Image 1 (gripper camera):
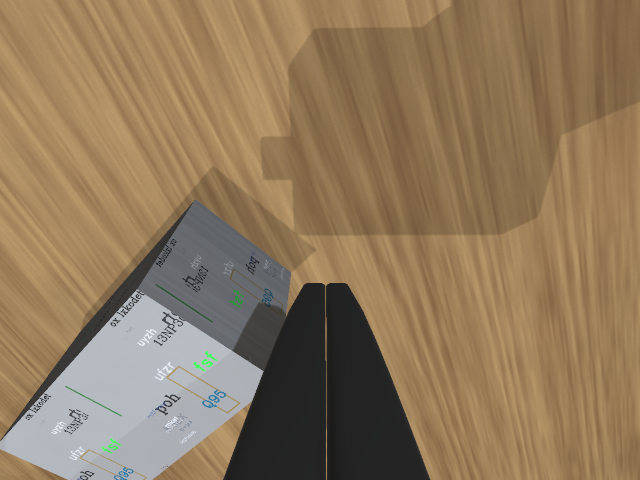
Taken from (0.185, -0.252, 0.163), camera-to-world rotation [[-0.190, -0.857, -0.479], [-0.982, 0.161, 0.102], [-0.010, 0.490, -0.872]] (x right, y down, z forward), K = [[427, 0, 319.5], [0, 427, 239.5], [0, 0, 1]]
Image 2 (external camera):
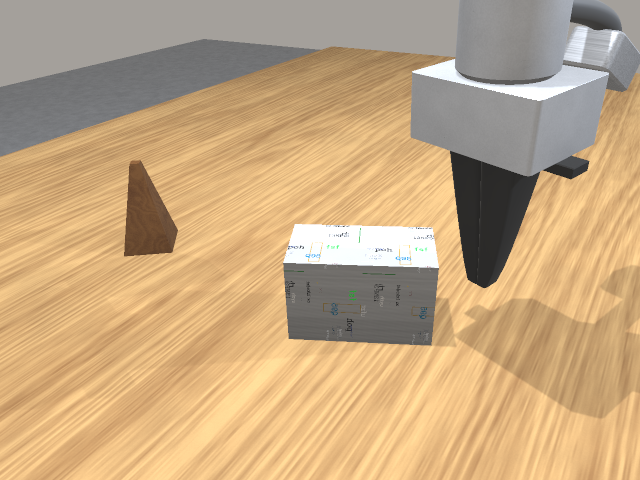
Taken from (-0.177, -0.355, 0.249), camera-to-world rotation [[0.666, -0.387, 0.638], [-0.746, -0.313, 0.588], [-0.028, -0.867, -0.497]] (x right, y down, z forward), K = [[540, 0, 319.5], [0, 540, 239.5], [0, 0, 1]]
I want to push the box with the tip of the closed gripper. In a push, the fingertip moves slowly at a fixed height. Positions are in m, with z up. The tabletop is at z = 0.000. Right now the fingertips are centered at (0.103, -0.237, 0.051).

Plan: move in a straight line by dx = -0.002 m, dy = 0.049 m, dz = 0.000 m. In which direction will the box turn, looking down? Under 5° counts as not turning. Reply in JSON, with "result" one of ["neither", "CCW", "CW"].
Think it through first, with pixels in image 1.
The push goes from (325, 296) to (184, 322).
In image 1, it goes mostly left.
The center of mass is at (158, 350). Projected to the push's height, it's at (141, 386).
The push's line passes above the center of mass.
Pushing left, above the center of mass, turns it counterclockwise.
Answer: {"result": "CCW"}

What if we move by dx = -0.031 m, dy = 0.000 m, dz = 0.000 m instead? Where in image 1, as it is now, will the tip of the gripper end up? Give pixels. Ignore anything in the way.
(341, 364)

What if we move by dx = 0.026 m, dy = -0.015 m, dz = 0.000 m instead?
(361, 219)
